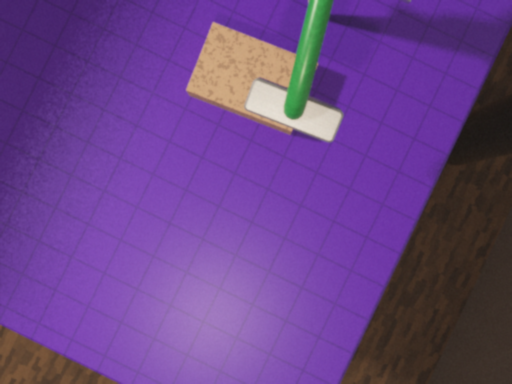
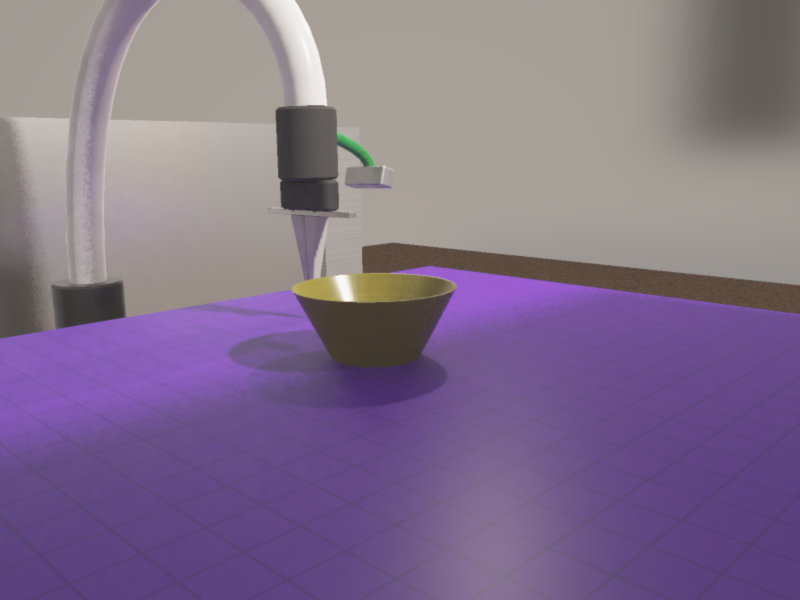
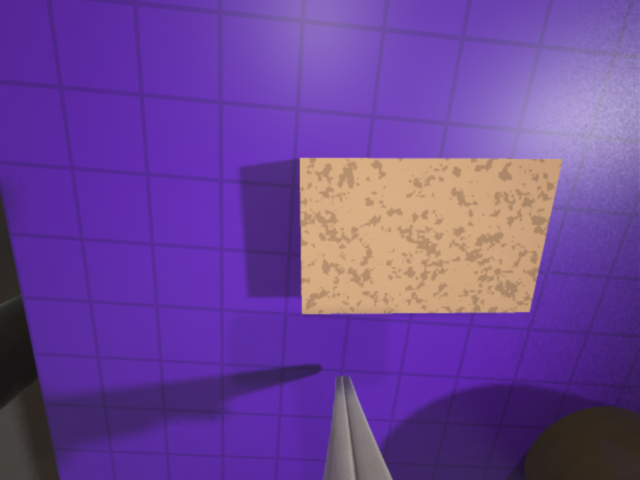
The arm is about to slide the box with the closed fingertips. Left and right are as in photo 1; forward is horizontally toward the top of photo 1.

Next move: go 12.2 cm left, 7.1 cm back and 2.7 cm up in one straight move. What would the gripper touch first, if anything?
The box
